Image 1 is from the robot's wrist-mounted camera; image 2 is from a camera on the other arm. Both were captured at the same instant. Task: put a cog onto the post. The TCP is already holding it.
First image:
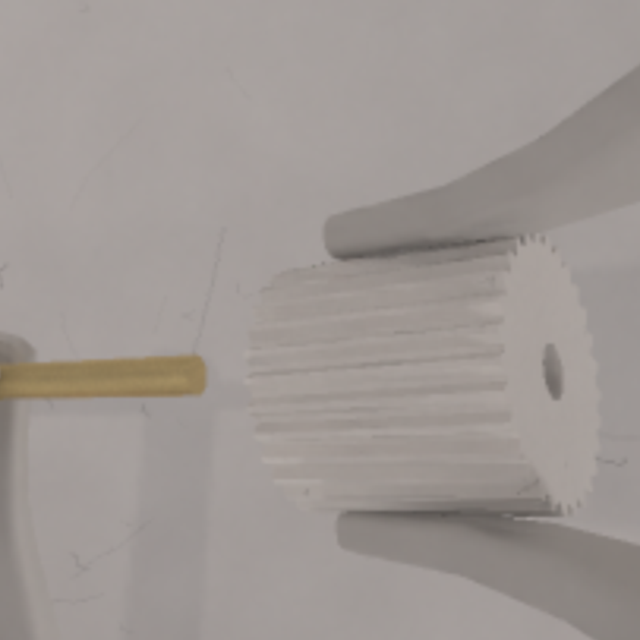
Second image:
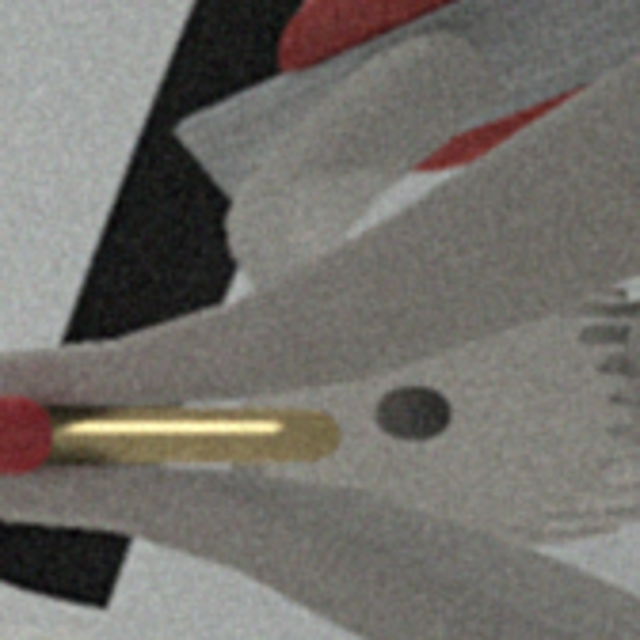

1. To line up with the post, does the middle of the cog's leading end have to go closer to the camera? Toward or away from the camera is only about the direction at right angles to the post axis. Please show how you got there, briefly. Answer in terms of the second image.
The second image: leading end at (412, 413), post at (307, 435)
The first image: leading end at (306, 389), post at (197, 375)
Let g be the gap along the axis, d the offset away from the second image's camera, and s the offset downward in the second image
s ≈ -2.3 mm
In the second image it looks 7.8 mm out along the axis: 0.47 g - 0.88 d - 0.01 s = 7.8
In the first image it looks 11.4 mm out along the axis: 0.91 g - 0.12 d + 0.41 s = 11.4
Solving: g = 13.3 mm, d = -1.7 mm
=> no
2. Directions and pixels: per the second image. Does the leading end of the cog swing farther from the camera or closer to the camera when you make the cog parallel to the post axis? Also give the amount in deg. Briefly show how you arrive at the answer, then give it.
Leading end at (412, 413)
20 mm back along its center line: (512, 410)
If it were straight, that would be at (529, 414)
The difference has a component of 17.1 px farther from the camera
At about 12.88 px/mm, that's 17.1 / 12.88 = 1.3 mm
Its back end leans asin(1.3 / 20) = 4° that way, so its leading end points closer to the camera
=> 4° farther
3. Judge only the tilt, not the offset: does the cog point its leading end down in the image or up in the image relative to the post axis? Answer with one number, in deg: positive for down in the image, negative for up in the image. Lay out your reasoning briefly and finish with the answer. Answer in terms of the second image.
Leading end at (412, 413)
20 mm back along its center line: (512, 410)
If it were straight, that would be at (529, 414)
The difference has a component of 4.0 px up in the image
At about 9.16 px/mm, that's 4.0 / 9.16 = 0.4 mm
Its back end leans asin(0.4 / 20) = 1° that way, so its leading end points down in the image
=> +1
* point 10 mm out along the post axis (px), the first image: (280, 372)
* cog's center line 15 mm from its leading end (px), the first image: (459, 378)
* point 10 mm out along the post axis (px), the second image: (370, 435)
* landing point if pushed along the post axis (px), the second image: (327, 412)
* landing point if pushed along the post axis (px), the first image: (191, 392)
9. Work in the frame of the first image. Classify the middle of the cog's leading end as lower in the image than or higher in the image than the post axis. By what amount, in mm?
2.2 mm lower
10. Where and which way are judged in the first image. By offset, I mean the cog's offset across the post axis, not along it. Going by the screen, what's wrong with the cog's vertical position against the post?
It's low
